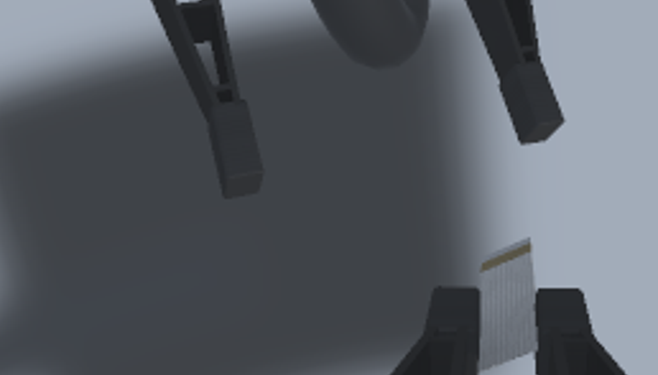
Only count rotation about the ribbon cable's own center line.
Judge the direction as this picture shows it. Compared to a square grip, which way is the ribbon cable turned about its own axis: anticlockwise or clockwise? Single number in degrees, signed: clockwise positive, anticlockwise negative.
-26

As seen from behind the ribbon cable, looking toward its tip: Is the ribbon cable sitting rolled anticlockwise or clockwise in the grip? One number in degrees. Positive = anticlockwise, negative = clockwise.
26
